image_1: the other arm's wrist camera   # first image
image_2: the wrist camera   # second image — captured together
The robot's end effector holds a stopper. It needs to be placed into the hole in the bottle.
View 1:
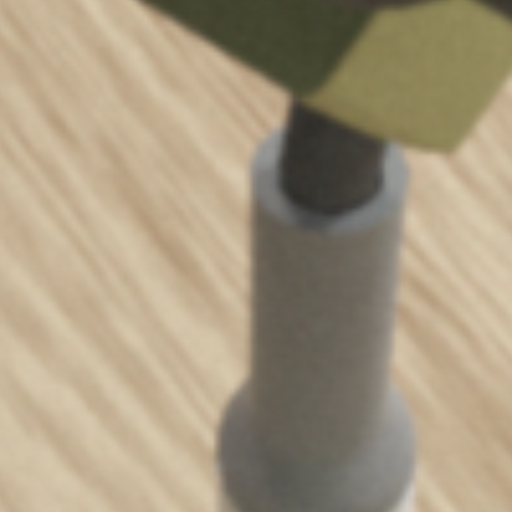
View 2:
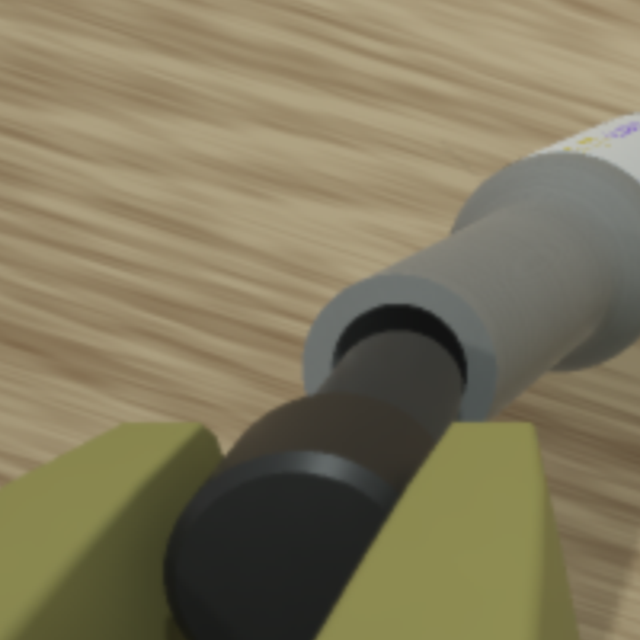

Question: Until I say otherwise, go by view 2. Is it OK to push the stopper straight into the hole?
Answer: No. Swing the stopper's back end 11 degrees to the left and 3 degrees toward the top of the picture, pivoting on its leading end. Shift the stopper 0.7 mm to the left and 1.2 mm toward the top of the picture. Then guide it straight in.
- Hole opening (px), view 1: [329, 172]
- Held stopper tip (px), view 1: [327, 166]
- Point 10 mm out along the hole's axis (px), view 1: [332, 105]
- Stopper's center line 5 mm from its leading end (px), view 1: [335, 140]
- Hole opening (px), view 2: [399, 370]
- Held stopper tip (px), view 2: [397, 391]
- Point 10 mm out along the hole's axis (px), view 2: [354, 400]
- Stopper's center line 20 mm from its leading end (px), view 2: [352, 471]
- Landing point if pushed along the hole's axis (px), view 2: [408, 384]
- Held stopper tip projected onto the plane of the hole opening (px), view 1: [327, 182]
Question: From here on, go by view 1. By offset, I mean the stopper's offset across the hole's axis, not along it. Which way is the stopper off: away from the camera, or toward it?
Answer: toward
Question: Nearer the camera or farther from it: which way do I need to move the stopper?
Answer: Farther from it.
